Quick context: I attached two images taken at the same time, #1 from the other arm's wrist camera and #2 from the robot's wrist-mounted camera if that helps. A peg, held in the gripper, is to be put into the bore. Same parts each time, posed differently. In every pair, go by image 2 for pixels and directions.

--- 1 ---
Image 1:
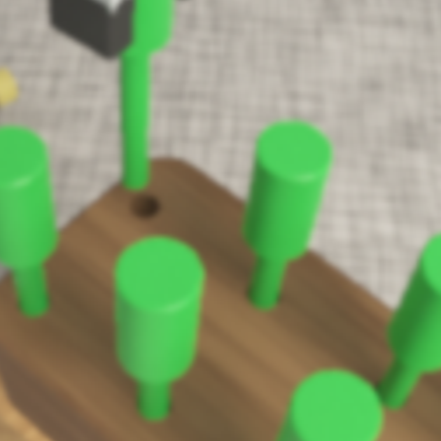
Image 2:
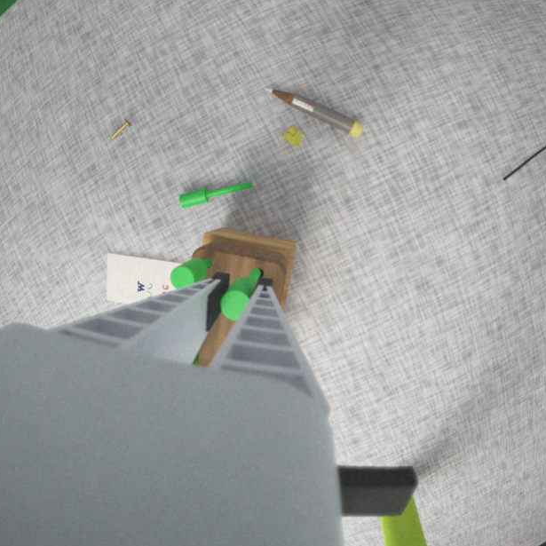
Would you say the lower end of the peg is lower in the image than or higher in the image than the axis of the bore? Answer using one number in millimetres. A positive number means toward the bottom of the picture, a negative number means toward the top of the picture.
-2.6

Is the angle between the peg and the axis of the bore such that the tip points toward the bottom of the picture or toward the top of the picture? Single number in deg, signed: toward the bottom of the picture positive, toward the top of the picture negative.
0.0

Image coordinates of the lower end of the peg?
[255, 272]

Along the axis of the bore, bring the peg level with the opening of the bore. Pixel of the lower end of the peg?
[257, 269]

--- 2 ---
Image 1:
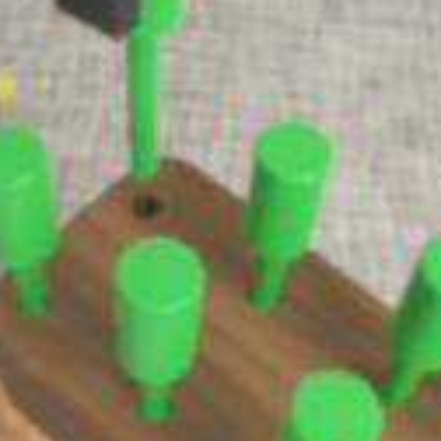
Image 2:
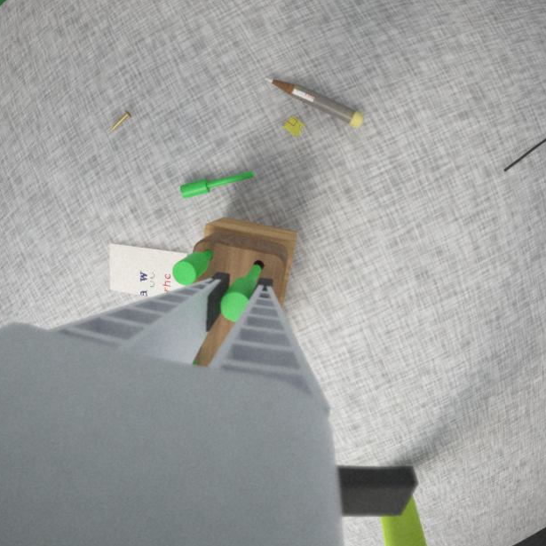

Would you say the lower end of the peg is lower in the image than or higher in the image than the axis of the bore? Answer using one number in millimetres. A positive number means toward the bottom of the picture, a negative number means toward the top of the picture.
-0.5

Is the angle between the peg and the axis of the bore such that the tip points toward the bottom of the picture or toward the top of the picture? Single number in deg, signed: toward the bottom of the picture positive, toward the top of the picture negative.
0.8

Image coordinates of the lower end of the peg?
[256, 269]

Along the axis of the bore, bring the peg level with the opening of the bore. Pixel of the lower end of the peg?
[258, 264]
